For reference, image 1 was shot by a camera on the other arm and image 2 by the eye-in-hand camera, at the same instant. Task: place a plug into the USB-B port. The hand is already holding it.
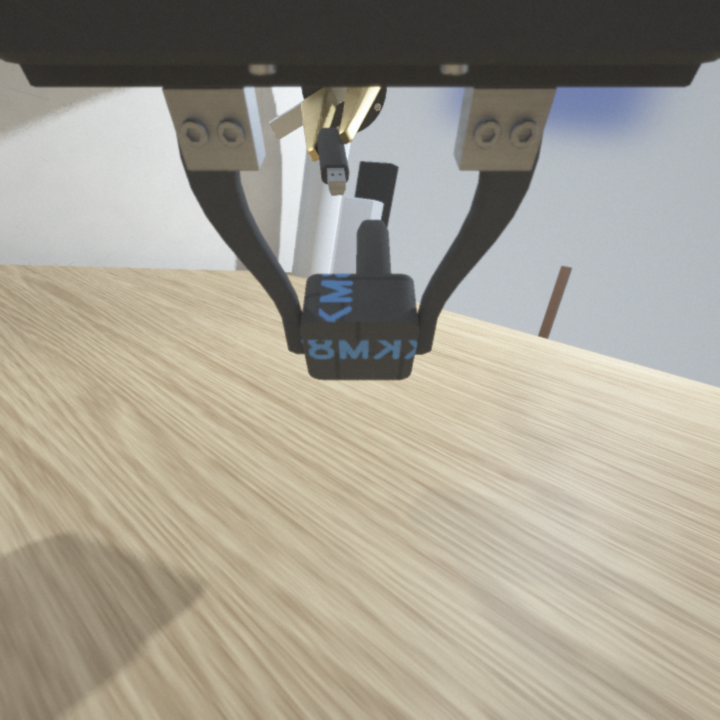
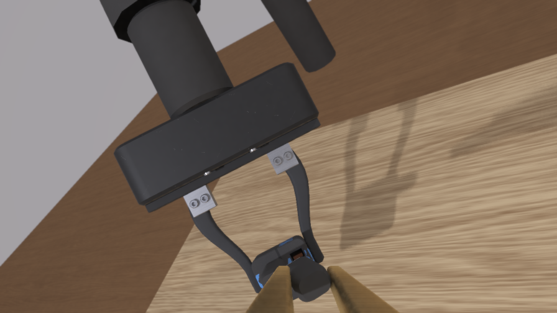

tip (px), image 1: (337, 188)
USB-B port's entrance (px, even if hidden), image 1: (329, 294)
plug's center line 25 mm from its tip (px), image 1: (333, 161)
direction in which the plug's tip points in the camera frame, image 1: [0.12, 0.80, -0.58]
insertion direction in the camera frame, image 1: [-0.01, 0.81, -0.58]
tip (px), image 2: (296, 268)
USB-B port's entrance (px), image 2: (298, 256)
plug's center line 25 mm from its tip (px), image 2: (303, 274)
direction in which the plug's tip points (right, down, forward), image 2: [-0.08, 0.18, 0.98]
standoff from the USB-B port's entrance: 65.7 mm
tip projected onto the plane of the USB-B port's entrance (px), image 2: (295, 251)
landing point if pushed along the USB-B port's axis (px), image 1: (330, 287)

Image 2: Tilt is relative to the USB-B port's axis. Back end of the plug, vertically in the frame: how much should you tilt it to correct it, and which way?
3°, down

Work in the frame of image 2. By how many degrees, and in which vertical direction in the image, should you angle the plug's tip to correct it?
3° up

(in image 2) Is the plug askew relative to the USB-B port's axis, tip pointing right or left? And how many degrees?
6° left

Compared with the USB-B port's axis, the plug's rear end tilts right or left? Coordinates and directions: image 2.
right

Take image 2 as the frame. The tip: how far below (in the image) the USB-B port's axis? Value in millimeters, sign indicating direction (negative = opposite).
-3.2

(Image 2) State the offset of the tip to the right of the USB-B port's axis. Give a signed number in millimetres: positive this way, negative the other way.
-2.0

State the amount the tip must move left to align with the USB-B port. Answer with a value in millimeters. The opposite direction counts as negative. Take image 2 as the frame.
-2.0

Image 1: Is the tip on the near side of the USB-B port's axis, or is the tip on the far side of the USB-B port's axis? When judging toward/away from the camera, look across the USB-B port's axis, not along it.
near side

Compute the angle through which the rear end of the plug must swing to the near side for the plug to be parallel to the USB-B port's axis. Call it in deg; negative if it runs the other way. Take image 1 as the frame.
1

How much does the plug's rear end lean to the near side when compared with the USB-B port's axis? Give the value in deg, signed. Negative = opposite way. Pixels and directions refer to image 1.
-1
